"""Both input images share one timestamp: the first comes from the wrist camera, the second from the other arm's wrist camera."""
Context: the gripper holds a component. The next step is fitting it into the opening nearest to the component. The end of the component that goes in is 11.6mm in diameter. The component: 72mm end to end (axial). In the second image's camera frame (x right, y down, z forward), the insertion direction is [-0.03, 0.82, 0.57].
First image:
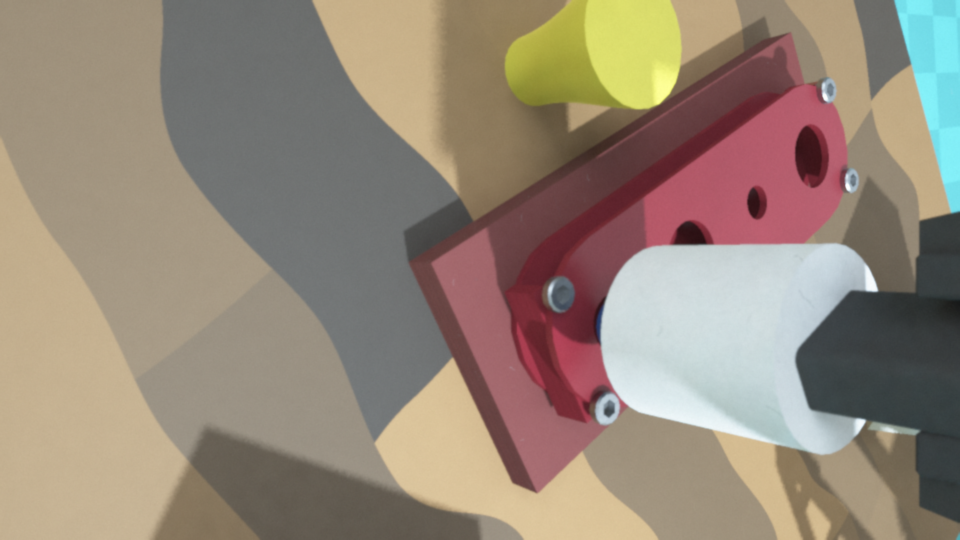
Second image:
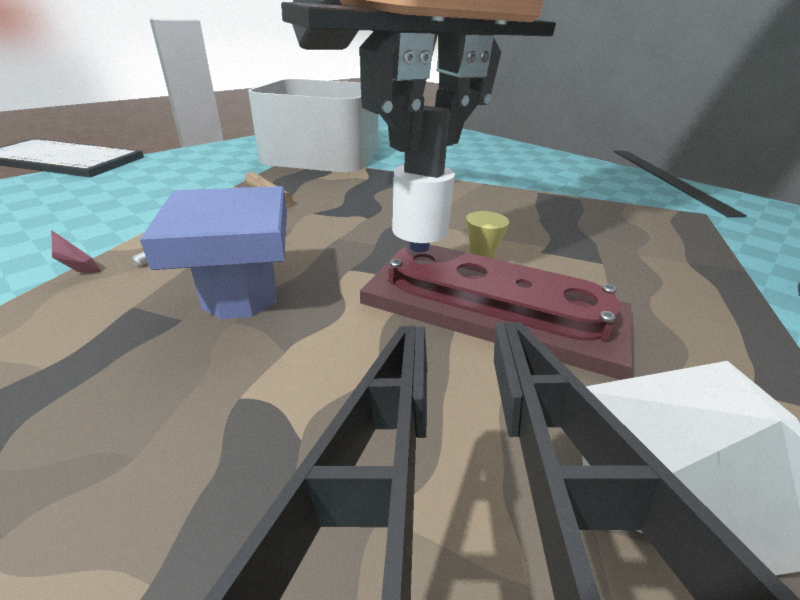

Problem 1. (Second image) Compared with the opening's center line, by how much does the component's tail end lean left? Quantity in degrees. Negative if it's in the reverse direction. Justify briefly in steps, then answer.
Tip at (419, 247)
50 mm back along its center line: (425, 157)
If it were straight, that would be at (425, 157)
The difference has a component of 0.0 px right
At about 2.03 px/mm, that's 0.0 / 2.03 = 0.0 mm
Its tail end leans asin(0.0 / 50) = 0° that way
So: 0

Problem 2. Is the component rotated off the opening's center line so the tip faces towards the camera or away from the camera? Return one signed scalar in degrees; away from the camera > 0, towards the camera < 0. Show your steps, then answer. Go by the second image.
Tip at (419, 247)
50 mm back along its center line: (425, 157)
If it were straight, that would be at (425, 157)
The difference has a component of 0.0 px away from the camera
At about 0.58 px/mm, that's 0.0 / 0.58 = 0.0 mm
Its tail end leans asin(0.0 / 50) = 0° that way
So: 0

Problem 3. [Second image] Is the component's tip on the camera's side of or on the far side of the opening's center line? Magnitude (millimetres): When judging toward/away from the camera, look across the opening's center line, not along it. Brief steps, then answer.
The second image: tip at (419, 247), opening at (423, 259)
The first image: tip at (616, 325), opening at (615, 322)
Let g be the gap along the axis, d the offset away from the second image's camera, and s the offset to the right in the second image
s ≈ -3.0 mm
In the second image it looks 6.1 mm out along the axis: 0.88 g + 0.48 d = 6.1
In the first image it looks 0.4 mm out along the axis: 0.73 g - 0.57 d + 0.39 s = 0.4
Solving: g = 5.0 mm, d = 3.6 mm
So: far side, 3.6 mm

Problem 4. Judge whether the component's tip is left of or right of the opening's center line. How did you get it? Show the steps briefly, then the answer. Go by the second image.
Tip at (419, 247), opening at (423, 259)
Gap along the axis ≈ 5.0 mm
Pushed straight in, it lands at (418, 255)
Its miss has a component of 5.4 px left
Scale that way ≈ 1.78 px/mm
Offset = 5.4 / 1.78 = 3.0 mm
So: left

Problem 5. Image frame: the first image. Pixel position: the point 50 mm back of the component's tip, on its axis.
(887, 354)

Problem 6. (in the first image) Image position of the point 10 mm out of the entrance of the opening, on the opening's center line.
(653, 326)

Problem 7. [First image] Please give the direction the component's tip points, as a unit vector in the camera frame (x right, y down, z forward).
[-0.59, -0.02, 0.81]

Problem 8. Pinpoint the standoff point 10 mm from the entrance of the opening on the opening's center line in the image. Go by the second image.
(425, 242)

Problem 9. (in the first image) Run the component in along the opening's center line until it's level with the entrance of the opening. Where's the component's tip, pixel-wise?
(598, 323)

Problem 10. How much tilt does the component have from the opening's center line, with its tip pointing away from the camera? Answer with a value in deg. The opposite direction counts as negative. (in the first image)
0
